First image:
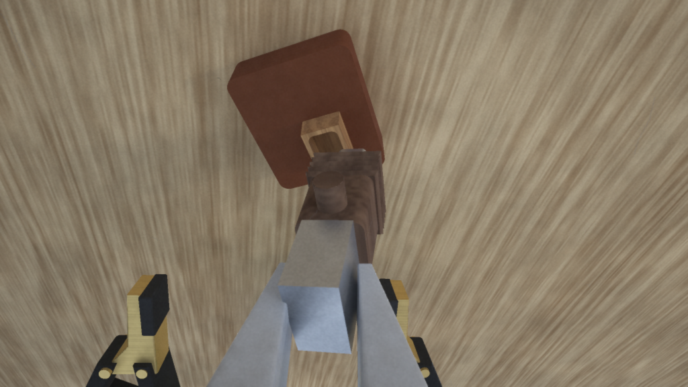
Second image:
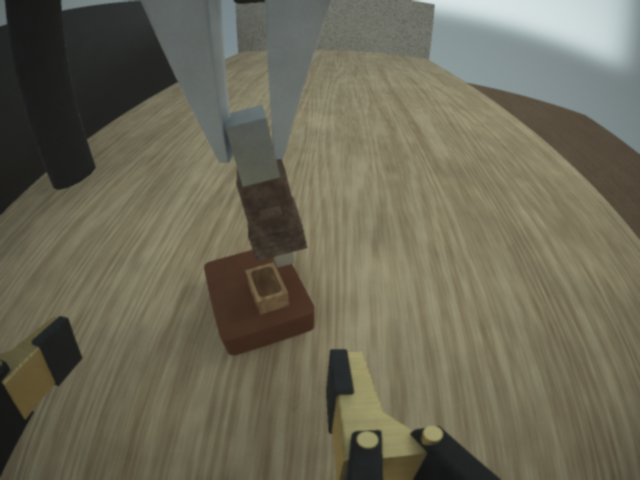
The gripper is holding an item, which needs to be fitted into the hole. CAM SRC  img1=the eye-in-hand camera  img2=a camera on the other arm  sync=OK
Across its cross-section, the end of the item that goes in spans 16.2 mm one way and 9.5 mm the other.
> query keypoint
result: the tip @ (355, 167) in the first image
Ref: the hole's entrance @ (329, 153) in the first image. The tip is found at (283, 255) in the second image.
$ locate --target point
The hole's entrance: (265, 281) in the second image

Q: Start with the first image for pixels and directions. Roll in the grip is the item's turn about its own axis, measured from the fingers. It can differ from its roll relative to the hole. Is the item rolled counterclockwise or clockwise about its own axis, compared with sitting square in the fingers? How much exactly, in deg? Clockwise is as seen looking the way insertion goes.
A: Counterclockwise, 8 degrees
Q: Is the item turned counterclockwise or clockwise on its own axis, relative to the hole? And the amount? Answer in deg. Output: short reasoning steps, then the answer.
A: Across its tip, its midline runs from (342, 167) to (367, 167)
Matched to the hole, that would run from (343, 169) to (367, 165)
So it's rolled about 11° clockwise
Answer: Clockwise, 11 degrees
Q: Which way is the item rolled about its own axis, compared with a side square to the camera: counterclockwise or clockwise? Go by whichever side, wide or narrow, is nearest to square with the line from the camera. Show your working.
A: Across its tip, its midline runs from (342, 167) to (367, 167)
Square to the camera, that would run from (342, 164) to (367, 170)
So it's rolled about 18° counterclockwise
Answer: Counterclockwise
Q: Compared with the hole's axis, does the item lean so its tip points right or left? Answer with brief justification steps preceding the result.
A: Tip at (355, 167)
50 mm back along its center line: (329, 269)
If it were straight, that would be at (358, 280)
The difference has a component of 28.8 px left
At about 3.74 px/mm, that's 28.8 / 3.74 = 7.7 mm
Its back end leans asin(7.7 / 50) = 9° that way, so its tip points right
Answer: Right
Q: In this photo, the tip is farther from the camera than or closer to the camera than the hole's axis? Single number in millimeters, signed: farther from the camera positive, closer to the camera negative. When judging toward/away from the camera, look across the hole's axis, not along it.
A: -3.6
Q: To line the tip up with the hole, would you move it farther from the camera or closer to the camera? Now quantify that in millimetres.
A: Farther, 3.6 mm
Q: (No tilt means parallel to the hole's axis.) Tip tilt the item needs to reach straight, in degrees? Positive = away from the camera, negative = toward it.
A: -4°
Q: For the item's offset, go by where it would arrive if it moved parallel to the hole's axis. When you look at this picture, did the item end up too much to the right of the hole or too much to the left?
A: right
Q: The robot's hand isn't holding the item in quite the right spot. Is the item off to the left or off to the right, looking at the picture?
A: It's off to the right.
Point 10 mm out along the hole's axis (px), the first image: (328, 168)
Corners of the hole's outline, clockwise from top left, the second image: (249, 271), (271, 265), (283, 291), (259, 298)
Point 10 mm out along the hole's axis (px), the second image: (263, 267)
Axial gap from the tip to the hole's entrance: 13.7 mm
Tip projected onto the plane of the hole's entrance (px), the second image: (285, 274)
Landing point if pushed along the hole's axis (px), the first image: (354, 145)
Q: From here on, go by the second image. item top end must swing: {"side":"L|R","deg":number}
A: {"side":"R","deg":8}
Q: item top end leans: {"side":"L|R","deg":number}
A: {"side":"L","deg":8}
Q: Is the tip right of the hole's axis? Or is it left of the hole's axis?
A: Right
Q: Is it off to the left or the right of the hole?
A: right
